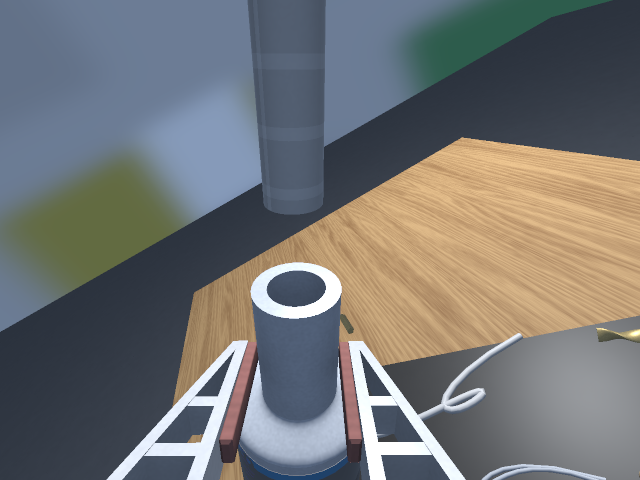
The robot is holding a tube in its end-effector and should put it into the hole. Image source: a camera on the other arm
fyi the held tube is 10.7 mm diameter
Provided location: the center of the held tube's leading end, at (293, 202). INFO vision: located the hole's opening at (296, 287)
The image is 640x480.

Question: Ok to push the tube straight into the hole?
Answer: Yes. It's lined up and straight, so push it straight in.
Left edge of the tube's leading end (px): (263, 202)
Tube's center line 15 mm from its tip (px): (290, 115)
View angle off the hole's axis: 53 degrees
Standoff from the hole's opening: 19 mm
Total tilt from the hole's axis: 0 degrees
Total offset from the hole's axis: 0 mm
